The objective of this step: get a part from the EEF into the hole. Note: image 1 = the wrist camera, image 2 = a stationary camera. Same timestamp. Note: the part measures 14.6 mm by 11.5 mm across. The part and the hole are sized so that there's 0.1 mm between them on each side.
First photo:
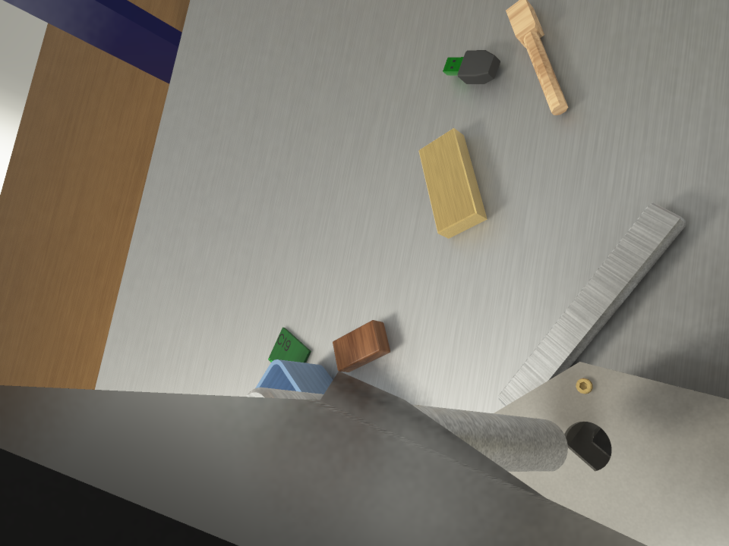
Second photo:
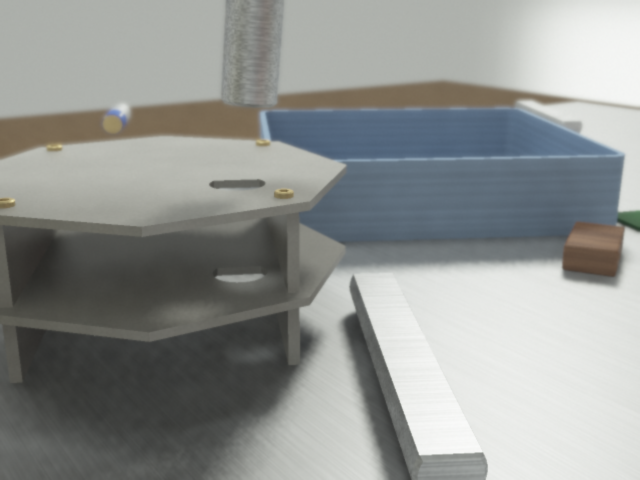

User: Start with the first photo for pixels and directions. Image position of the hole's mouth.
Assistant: (586, 446)
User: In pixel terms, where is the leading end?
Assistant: (545, 445)
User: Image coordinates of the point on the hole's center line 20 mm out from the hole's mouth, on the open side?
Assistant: (560, 447)
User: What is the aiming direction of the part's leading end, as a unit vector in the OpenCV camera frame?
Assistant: [0.73, 0.24, 0.64]
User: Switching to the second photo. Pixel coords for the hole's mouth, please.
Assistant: (237, 183)
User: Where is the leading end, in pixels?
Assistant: (248, 104)
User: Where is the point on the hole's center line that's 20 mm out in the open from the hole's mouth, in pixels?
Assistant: (235, 106)
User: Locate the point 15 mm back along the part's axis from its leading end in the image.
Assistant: (252, 44)
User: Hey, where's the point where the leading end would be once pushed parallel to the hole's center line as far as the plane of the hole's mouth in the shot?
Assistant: (250, 180)
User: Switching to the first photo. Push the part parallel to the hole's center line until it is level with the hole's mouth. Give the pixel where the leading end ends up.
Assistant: (572, 444)
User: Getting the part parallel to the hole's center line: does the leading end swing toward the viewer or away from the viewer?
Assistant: away
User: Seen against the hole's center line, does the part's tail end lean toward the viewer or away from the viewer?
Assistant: away
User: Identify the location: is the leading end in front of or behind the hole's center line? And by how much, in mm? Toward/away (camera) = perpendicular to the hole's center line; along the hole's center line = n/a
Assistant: 4.3 mm behind
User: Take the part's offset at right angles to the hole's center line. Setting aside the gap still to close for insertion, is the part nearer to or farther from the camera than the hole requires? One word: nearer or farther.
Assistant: farther
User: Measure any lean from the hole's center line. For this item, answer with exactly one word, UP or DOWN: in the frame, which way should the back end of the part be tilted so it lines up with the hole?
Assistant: DOWN
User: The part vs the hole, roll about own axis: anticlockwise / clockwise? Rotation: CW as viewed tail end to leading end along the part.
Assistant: anticlockwise
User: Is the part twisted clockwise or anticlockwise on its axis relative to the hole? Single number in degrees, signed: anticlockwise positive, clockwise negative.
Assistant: 7.5
